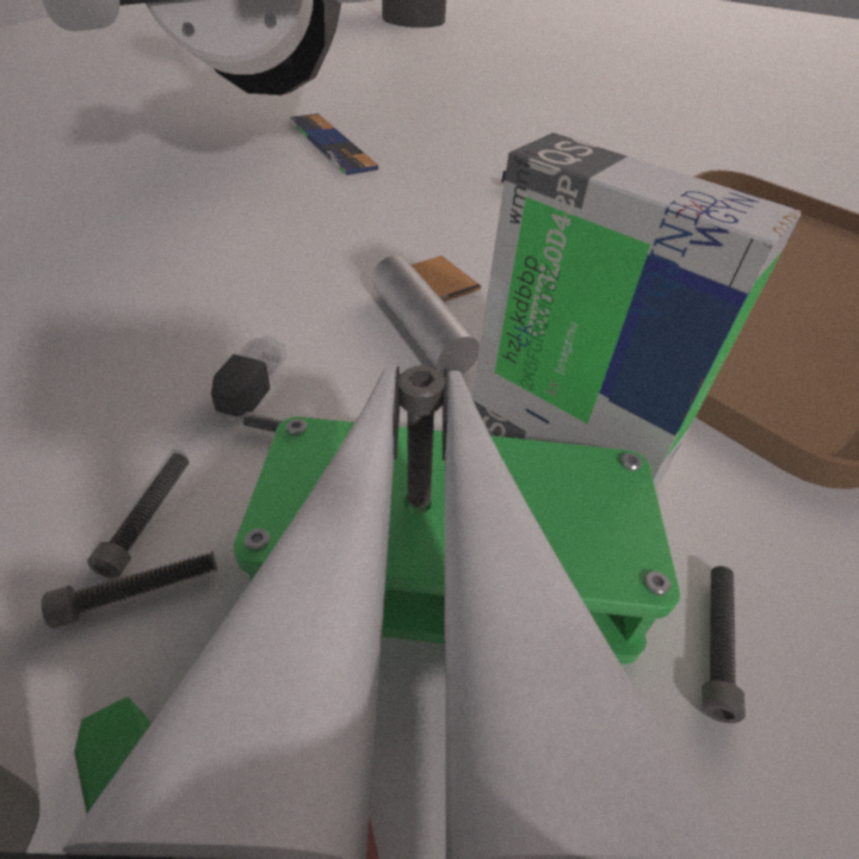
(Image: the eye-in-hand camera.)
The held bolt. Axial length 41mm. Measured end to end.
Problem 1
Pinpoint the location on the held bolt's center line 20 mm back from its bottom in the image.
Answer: (420, 446)

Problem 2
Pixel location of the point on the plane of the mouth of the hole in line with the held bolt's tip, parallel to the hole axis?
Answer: (419, 499)

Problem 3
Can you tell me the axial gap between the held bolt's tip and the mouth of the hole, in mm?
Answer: 0.3

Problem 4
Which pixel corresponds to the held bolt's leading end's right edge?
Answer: (430, 499)

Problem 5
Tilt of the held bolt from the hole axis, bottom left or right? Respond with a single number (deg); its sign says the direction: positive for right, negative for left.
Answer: +2

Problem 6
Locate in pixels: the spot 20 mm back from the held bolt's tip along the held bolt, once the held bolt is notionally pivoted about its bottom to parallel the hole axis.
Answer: (423, 443)

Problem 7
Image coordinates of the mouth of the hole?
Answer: (417, 502)

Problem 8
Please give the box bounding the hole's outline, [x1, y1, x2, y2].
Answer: [404, 492, 430, 513]

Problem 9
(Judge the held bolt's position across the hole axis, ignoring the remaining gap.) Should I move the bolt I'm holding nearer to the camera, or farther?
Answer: I should move it nearer.

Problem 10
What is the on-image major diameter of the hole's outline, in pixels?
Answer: 26

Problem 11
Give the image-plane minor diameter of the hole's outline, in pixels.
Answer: 21

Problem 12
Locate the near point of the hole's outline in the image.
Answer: (416, 513)

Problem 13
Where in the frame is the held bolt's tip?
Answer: (419, 498)

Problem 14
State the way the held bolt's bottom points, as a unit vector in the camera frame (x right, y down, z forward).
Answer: [-0.02, 0.69, 0.73]

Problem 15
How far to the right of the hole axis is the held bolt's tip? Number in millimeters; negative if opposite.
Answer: +0.3

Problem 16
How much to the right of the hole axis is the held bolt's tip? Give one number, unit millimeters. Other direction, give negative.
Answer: +0.3

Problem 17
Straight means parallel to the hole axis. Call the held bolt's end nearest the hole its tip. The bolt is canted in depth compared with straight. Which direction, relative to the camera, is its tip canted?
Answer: Away from the camera

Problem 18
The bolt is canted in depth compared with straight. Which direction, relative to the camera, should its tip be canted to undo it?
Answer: Toward the camera

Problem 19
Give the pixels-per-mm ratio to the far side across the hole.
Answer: 3.2

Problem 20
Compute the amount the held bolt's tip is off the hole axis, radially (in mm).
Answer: 1.0
